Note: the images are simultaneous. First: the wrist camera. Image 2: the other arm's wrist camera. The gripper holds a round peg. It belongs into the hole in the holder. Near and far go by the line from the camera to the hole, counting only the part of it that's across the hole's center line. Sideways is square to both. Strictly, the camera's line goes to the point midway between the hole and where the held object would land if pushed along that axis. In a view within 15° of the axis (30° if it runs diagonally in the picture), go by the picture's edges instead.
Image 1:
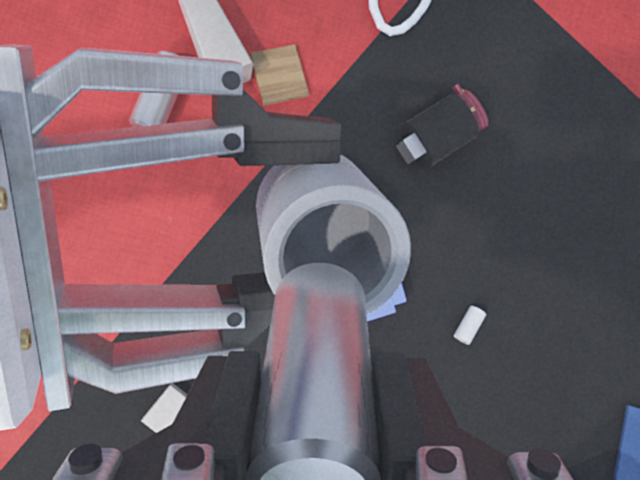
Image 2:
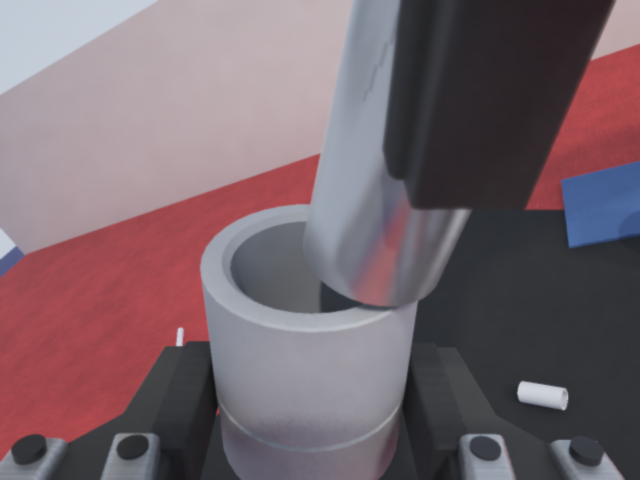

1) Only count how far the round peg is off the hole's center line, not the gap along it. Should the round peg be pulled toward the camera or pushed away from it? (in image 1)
pulled
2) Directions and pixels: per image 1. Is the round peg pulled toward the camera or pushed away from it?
pushed
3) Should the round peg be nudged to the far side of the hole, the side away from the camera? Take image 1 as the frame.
No
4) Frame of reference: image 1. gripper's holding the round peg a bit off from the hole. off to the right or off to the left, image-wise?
to the left
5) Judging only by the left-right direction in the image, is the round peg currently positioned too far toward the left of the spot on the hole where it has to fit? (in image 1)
Yes
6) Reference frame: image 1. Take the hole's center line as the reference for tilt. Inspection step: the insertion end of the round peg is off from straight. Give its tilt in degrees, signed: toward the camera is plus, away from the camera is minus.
5°
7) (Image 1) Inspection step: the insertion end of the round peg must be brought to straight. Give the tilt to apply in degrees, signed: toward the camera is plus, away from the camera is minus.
-5°
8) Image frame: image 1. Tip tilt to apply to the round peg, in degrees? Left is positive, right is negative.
+12°
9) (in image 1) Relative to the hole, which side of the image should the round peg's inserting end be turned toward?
Left
